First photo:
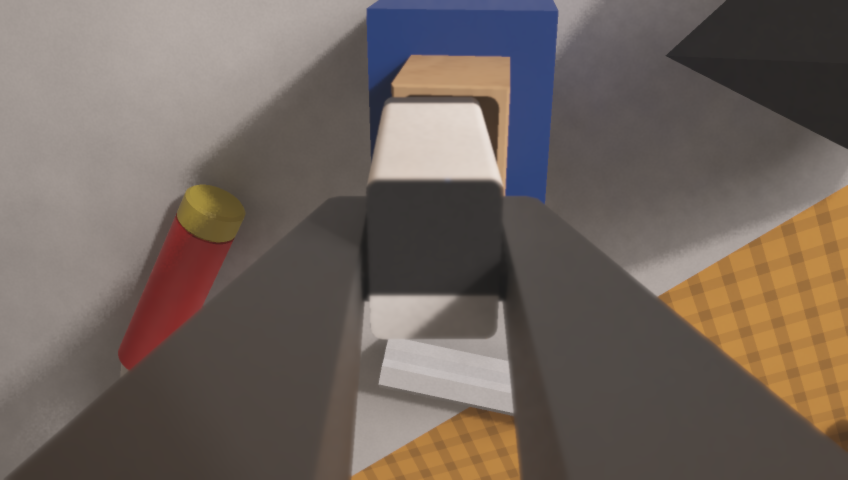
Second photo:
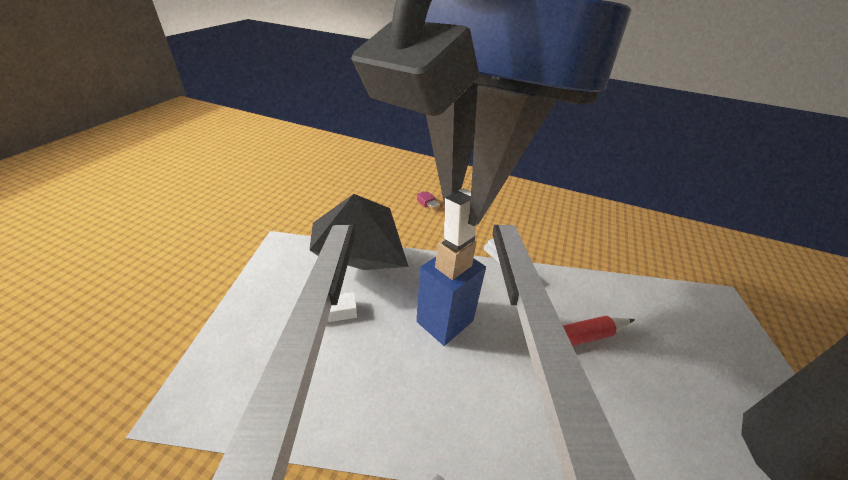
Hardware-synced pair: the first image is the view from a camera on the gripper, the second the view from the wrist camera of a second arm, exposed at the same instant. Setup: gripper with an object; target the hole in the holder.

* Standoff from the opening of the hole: 3.2 mm
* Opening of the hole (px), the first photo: x=449, y=158
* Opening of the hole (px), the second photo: x=457, y=242
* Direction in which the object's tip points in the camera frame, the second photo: [0.02, 0.80, 0.59]
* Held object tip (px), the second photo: x=459, y=241
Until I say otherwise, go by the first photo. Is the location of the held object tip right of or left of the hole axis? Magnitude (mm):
Left, 2.7 mm
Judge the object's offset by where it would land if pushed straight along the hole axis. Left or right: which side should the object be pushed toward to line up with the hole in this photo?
right
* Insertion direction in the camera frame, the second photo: [-0.06, 0.76, 0.65]
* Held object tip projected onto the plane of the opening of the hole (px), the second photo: x=459, y=244
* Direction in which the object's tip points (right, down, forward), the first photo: [0.00, -0.40, 0.91]
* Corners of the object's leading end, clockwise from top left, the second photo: x=443, y=242, x=461, y=231, x=475, y=239, x=458, y=251
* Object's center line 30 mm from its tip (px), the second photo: x=461, y=205
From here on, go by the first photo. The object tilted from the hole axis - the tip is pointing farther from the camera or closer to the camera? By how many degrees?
Farther, 2°
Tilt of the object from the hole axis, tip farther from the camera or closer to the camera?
Farther
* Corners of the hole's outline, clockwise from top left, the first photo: x=400, y=94, x=499, y=96, x=494, y=219, x=402, y=215
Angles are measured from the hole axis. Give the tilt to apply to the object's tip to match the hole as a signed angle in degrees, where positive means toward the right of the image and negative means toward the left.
+6°
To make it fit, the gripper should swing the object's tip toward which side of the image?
Right
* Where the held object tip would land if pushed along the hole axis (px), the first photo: x=433, y=152
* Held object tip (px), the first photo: x=431, y=159
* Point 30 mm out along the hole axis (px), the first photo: x=430, y=232
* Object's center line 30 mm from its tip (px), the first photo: x=433, y=236
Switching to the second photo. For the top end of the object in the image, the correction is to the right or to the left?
right
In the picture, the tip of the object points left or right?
right
